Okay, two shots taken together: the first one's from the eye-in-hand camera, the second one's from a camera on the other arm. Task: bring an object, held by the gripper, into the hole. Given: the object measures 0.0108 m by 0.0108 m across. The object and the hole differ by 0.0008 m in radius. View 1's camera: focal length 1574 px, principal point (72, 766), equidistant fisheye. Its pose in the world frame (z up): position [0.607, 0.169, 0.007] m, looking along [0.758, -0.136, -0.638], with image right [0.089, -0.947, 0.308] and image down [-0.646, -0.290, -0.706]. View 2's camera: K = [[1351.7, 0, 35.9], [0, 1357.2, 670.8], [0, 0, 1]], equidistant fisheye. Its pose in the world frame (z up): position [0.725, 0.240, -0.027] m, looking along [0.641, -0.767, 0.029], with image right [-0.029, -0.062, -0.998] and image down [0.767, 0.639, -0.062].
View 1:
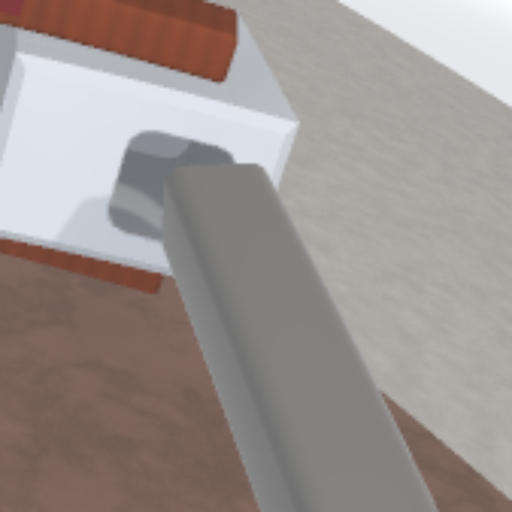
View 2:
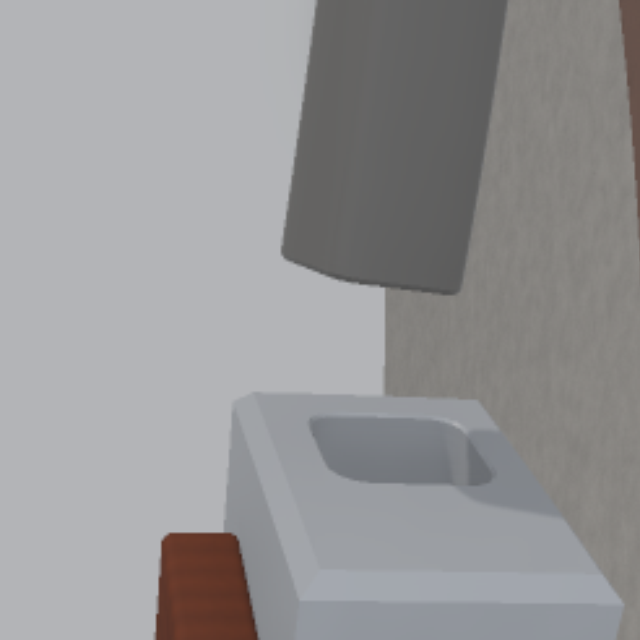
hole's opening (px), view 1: (172, 191)
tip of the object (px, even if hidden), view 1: (214, 209)
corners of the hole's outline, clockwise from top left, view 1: (133, 126), (242, 154), (209, 253), (103, 228)
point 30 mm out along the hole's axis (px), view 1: (199, 298)
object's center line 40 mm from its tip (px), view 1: (315, 438)
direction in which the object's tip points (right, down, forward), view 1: [-0.14, -0.74, 0.65]
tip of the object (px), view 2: (369, 276)
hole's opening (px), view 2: (400, 446)
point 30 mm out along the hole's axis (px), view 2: (443, 37)
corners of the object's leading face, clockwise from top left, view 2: (277, 256), (393, 270), (463, 297), (341, 282)
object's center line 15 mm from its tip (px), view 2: (401, 69)
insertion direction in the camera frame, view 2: [0.00, 0.84, 0.55]
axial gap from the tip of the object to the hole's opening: 12 mm
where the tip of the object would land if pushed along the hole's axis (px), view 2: (353, 432)
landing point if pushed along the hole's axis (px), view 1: (201, 171)

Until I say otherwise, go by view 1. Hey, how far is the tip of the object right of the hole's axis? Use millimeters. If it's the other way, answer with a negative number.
+4

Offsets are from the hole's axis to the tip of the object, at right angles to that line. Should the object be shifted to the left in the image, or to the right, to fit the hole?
It should be shifted to the left.

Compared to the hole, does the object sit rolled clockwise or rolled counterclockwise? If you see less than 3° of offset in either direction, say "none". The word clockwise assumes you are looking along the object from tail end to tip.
counterclockwise

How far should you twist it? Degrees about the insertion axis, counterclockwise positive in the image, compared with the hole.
-15.5

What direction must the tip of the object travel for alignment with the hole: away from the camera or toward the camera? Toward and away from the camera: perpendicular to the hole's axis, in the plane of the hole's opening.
away

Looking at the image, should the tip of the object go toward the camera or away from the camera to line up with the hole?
away

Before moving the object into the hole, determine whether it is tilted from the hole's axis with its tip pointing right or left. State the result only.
left

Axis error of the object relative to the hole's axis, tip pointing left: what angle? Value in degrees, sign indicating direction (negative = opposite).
+3.8

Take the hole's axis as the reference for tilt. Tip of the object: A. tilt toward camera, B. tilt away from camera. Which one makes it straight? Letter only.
B

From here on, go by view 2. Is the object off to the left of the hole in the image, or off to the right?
It's off to the left.

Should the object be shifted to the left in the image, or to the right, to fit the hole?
It should be shifted to the right.
